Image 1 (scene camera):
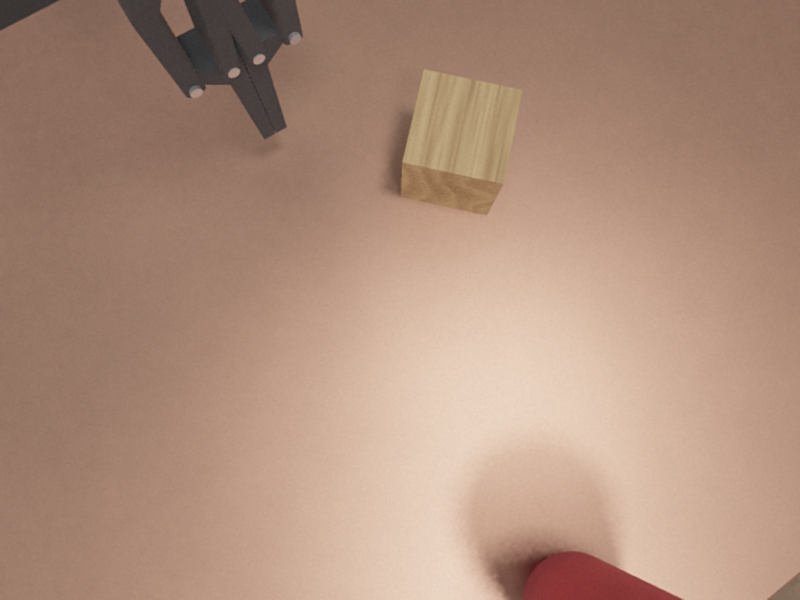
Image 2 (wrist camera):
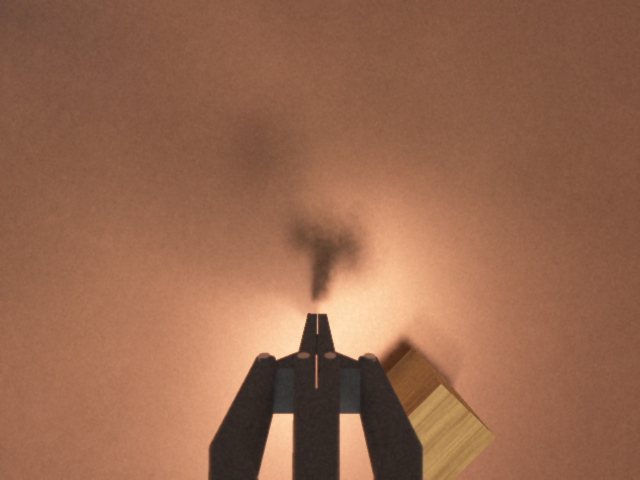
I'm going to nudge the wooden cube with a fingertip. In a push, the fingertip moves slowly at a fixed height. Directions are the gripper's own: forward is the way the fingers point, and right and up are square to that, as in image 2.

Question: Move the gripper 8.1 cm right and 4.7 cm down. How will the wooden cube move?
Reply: It slides, and turns clockwise by about 45° (seen from above).

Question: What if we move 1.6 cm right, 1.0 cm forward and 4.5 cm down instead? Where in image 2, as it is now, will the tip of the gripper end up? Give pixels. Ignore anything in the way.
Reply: (341, 388)

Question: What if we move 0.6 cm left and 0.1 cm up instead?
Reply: (307, 325)

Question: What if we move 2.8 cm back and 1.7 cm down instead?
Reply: (316, 380)

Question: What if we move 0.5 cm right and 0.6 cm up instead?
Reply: (325, 318)

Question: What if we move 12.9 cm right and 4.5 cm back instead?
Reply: (606, 366)

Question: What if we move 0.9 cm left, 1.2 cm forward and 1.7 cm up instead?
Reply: (303, 294)

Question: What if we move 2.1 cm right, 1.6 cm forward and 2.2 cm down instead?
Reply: (347, 350)
